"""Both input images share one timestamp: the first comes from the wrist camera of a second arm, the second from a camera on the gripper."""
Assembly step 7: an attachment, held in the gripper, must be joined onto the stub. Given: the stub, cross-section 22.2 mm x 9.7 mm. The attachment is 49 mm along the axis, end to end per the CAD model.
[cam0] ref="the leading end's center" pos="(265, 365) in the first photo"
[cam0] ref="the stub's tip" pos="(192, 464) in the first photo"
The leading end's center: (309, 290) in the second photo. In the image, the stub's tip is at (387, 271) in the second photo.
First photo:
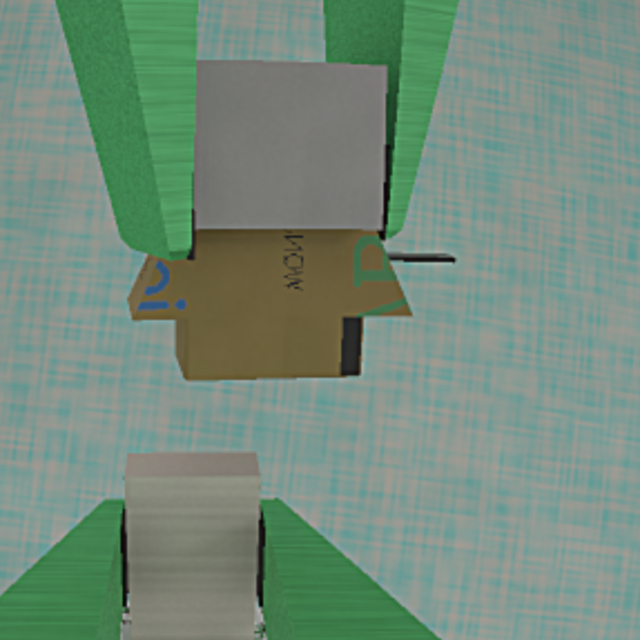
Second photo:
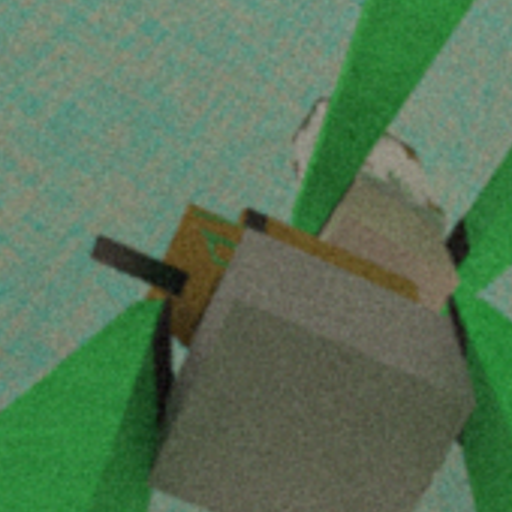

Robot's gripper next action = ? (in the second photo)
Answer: Swing the attachment's rear end 2° closer to the camera, pivoting on its leading end. Roll it 6° clockwise, as seen from its rear end. Shift the attachment 12.4 mm right and 4.4 mm farther from the camera. Then push it straight on.
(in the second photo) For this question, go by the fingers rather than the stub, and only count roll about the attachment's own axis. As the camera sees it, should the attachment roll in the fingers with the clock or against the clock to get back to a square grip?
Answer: against the clock
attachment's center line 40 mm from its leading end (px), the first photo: (268, 122)
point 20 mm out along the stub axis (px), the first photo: (191, 350)
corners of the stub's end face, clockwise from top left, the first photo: (127, 452), (256, 452), (260, 476), (124, 477)
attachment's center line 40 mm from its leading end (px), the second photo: (308, 409)
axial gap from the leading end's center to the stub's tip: 15.8 mm
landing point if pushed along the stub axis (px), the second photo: (307, 259)
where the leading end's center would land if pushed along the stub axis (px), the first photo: (263, 452)
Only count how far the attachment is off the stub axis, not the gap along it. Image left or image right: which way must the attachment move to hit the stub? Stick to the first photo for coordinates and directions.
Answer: Image left
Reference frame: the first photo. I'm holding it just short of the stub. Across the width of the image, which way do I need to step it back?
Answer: To the left.
